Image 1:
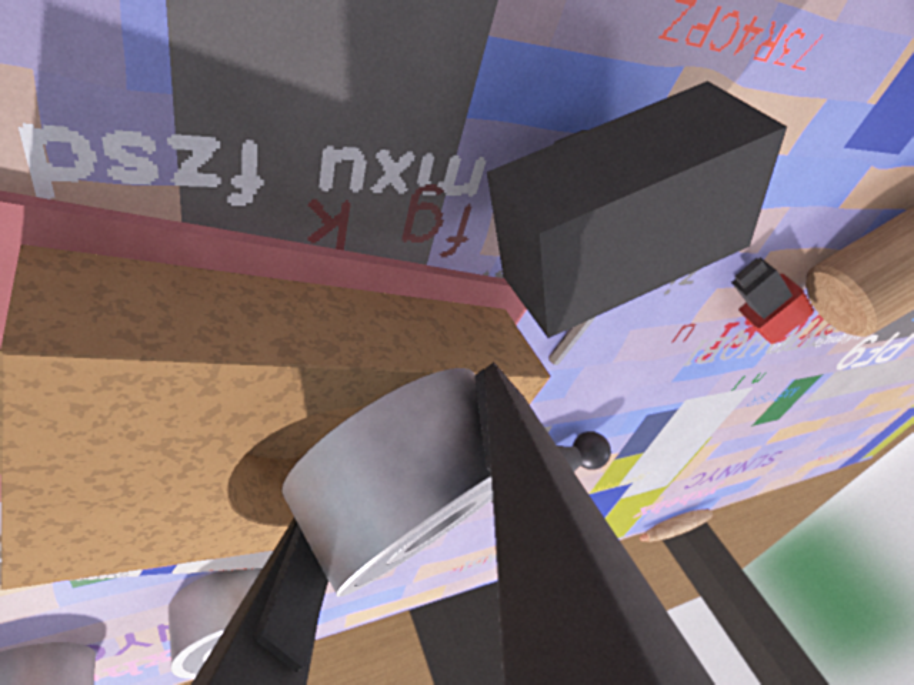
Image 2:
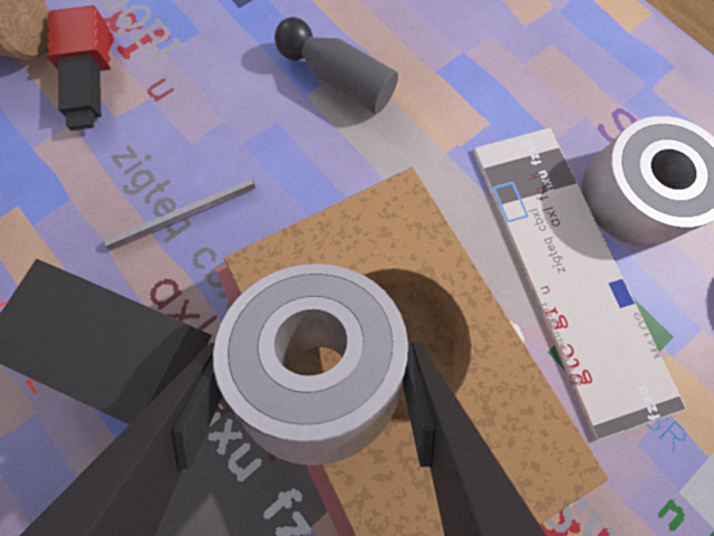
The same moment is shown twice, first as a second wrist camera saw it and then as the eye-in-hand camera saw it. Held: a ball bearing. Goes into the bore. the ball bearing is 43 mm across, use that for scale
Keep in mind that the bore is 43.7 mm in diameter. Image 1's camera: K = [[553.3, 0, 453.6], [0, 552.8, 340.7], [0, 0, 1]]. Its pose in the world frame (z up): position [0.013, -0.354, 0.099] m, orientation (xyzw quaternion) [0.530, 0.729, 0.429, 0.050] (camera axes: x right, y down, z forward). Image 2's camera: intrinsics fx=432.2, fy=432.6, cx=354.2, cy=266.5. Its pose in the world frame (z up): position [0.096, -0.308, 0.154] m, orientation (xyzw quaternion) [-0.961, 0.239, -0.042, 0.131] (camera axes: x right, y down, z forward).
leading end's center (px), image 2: (317, 376)
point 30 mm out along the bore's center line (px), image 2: (409, 328)
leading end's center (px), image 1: (385, 436)
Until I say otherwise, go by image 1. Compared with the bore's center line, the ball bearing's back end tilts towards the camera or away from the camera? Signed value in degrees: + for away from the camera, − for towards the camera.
17
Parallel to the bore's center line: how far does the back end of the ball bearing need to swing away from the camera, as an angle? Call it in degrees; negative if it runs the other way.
-17
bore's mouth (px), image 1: (330, 471)
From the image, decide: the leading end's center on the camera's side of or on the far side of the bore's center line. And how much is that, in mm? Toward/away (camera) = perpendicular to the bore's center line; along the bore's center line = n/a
camera's side, 19 mm
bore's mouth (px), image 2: (394, 342)
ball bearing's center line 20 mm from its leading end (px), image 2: (310, 341)
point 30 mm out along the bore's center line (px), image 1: (368, 599)
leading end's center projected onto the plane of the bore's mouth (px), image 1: (372, 403)
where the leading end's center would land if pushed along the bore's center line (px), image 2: (319, 376)
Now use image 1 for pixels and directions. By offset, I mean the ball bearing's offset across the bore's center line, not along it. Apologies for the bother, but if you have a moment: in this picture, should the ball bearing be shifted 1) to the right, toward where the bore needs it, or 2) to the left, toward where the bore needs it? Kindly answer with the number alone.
2
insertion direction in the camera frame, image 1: [-0.38, -0.68, 0.63]
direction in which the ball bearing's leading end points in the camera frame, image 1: [-0.56, -0.76, 0.33]
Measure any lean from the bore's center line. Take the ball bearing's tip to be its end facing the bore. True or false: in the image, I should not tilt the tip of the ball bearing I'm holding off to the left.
True
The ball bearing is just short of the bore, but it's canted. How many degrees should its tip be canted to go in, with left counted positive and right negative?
-12°
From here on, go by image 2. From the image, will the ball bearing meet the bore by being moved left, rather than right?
No
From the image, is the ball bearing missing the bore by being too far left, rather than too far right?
Yes
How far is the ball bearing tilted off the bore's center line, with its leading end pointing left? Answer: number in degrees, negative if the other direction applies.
-1
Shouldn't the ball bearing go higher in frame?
Yes
